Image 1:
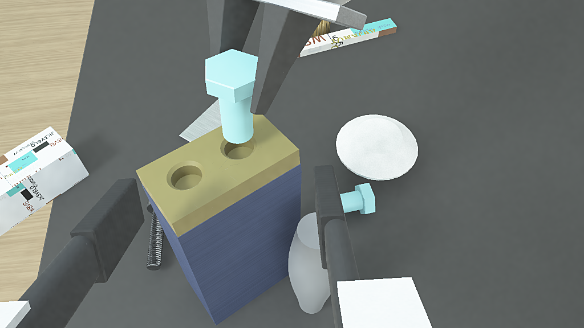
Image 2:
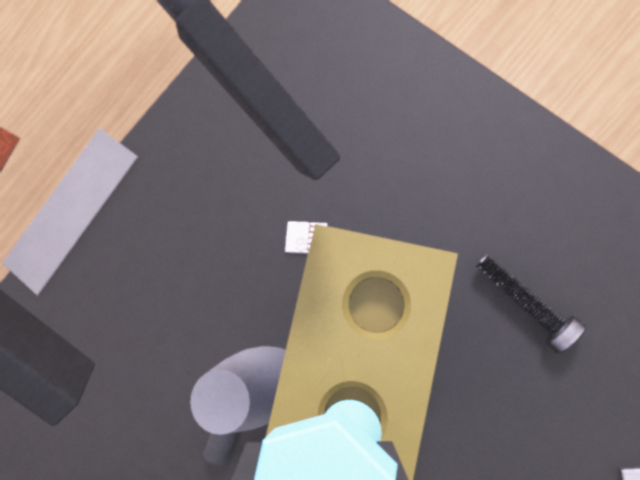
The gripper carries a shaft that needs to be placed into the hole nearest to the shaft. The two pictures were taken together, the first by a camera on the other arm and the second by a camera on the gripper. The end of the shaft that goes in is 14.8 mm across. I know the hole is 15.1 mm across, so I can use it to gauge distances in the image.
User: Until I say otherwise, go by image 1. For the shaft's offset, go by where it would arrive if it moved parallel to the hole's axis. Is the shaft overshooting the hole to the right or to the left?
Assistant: right
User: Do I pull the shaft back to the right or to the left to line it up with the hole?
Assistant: left
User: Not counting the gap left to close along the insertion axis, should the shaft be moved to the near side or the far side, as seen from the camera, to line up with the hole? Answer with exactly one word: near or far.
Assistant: near
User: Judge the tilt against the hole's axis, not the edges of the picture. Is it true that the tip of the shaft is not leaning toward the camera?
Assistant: Yes
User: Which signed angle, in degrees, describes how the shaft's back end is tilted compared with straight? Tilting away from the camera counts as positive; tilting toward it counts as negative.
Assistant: -3°
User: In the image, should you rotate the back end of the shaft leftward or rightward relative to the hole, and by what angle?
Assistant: Leftward, 5°
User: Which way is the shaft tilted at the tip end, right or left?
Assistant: Left
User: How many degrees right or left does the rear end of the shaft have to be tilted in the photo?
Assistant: 5° left.
